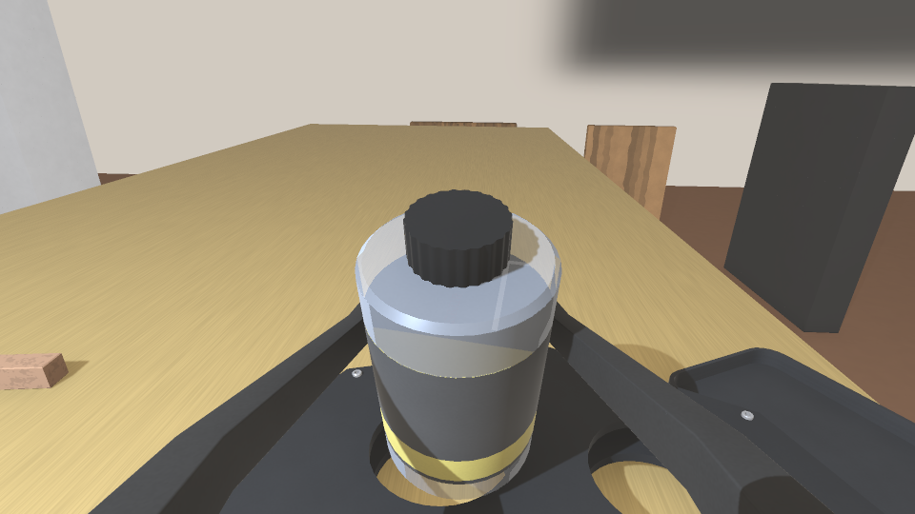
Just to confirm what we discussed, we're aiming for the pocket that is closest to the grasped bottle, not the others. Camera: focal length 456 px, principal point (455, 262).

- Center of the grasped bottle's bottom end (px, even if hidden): (458, 428)
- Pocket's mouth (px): (441, 443)
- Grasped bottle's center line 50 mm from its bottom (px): (458, 345)
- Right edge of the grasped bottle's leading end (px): (525, 427)
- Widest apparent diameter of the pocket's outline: 144 px
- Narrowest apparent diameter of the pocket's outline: 108 px
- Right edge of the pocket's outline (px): (512, 443)
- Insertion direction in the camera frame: [-0.01, 0.92, 0.38]
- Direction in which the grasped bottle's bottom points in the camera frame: [0.01, 0.78, 0.63]
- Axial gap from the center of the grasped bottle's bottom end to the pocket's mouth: 10.9 mm
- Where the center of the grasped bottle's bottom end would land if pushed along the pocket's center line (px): (458, 449)
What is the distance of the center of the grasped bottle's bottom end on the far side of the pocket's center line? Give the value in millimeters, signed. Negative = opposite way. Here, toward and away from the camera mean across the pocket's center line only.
-2.9
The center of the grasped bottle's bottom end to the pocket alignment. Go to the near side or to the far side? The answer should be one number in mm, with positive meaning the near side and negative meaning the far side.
-2.9
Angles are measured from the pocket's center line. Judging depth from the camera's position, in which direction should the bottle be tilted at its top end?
Away from the camera's position
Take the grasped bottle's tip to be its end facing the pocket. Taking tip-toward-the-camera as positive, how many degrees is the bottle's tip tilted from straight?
-16 degrees
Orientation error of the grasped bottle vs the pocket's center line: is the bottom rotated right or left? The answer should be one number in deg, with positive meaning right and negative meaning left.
1
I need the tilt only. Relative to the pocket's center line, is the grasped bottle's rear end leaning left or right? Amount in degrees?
Left, 1°
